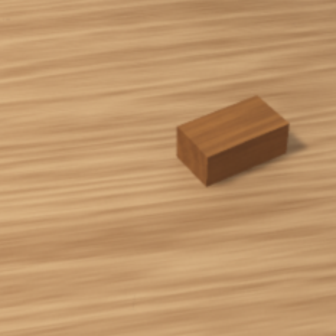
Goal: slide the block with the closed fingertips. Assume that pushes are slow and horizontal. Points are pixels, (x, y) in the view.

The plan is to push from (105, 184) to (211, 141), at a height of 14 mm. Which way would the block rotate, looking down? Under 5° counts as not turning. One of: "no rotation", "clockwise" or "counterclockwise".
no rotation
